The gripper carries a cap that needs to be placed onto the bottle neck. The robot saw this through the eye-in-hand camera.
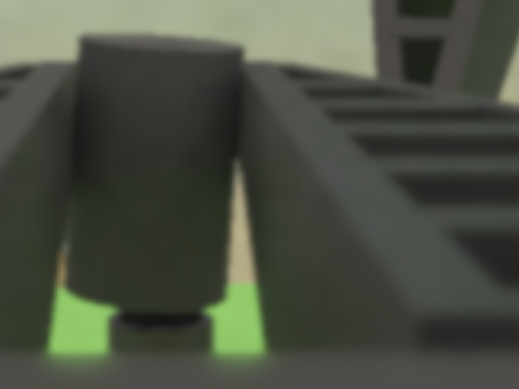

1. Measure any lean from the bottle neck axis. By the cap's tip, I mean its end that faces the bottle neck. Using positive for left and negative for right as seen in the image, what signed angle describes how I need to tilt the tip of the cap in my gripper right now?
-4°

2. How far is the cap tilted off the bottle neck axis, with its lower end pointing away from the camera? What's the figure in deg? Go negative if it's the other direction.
-1

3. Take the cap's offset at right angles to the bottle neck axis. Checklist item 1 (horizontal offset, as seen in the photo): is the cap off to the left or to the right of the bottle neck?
Left

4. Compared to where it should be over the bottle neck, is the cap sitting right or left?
left

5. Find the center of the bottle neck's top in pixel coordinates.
[160, 317]

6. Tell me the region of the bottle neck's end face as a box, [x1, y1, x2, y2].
[106, 303, 215, 331]

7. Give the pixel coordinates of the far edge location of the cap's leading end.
[145, 275]

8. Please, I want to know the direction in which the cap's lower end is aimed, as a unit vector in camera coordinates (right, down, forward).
[-0.07, 0.99, 0.08]

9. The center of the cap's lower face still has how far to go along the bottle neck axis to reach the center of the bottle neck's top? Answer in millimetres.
3.0 mm

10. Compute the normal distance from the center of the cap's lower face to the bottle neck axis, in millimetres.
3.1 mm
